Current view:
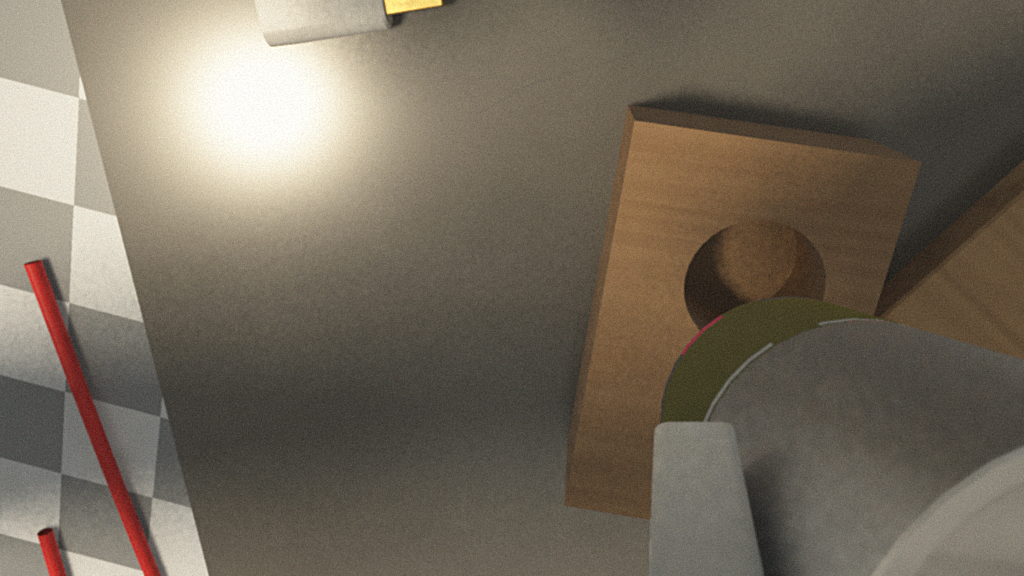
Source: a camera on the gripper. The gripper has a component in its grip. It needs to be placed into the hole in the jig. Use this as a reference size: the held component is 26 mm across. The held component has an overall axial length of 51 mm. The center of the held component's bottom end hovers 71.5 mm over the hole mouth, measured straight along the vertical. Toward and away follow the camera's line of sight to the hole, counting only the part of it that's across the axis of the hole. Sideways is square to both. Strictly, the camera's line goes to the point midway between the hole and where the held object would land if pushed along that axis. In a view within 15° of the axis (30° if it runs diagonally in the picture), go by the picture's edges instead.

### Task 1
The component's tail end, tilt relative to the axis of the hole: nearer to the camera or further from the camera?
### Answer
Nearer
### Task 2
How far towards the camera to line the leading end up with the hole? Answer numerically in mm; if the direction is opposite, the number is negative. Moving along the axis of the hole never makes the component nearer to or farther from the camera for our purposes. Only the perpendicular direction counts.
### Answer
-14.6
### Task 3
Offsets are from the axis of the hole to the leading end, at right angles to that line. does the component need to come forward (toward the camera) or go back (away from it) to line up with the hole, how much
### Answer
back, 14.6 mm
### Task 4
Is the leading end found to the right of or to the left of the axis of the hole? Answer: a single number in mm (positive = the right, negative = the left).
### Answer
-4.9
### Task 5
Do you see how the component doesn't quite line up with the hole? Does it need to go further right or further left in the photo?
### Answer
It needs to go further right.
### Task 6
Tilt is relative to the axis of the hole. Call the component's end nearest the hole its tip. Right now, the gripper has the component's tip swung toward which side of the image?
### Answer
Left
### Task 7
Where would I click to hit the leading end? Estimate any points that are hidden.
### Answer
[784, 419]
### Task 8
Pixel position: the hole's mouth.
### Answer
[754, 287]
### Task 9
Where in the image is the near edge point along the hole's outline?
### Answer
[722, 229]
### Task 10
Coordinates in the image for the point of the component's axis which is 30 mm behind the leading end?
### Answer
[920, 533]
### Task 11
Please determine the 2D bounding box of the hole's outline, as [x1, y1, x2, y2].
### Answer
[683, 220, 825, 350]
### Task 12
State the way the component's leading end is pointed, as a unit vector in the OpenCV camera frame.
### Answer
[0.04, -0.09, 1.00]
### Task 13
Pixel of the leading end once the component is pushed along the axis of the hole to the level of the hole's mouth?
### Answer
[696, 236]
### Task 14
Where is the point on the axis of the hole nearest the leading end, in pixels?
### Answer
[886, 505]
